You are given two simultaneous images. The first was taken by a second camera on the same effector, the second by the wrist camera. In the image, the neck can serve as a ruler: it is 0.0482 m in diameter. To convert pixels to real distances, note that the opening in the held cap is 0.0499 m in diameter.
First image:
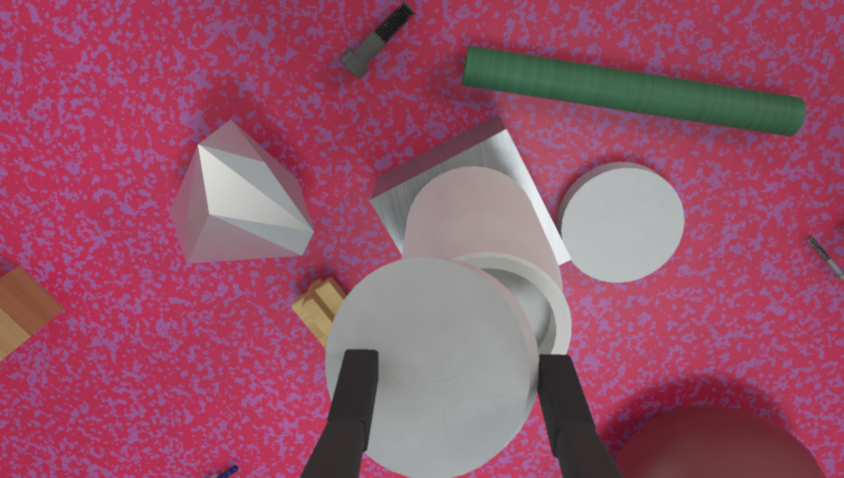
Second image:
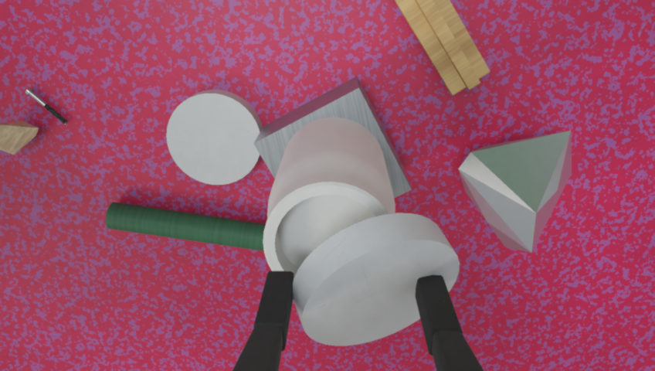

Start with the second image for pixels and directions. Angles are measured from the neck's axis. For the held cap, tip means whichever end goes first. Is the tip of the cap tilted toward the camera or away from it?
toward
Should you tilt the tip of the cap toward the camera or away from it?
away
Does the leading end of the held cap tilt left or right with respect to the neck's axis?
Left
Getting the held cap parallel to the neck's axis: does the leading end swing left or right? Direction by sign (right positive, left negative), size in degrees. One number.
+19.2
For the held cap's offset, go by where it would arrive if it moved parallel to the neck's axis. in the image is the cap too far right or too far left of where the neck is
too far right
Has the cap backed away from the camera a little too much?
Yes
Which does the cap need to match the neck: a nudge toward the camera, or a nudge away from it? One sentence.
It needs a nudge toward the camera.
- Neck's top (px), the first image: (485, 333)
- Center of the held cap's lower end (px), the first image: (437, 361)
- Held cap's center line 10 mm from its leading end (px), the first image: (423, 366)
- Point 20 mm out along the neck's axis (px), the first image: (490, 371)
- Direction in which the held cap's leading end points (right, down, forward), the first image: [0.37, 0.07, 0.93]
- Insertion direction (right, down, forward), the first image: [0.03, -0.34, 0.94]
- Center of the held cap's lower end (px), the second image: (369, 269)
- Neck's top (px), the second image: (329, 245)
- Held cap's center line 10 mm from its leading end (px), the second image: (381, 294)
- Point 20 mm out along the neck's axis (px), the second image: (328, 274)
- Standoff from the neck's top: 16 mm
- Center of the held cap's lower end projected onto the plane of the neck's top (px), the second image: (367, 246)
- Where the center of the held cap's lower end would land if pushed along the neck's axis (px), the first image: (437, 331)
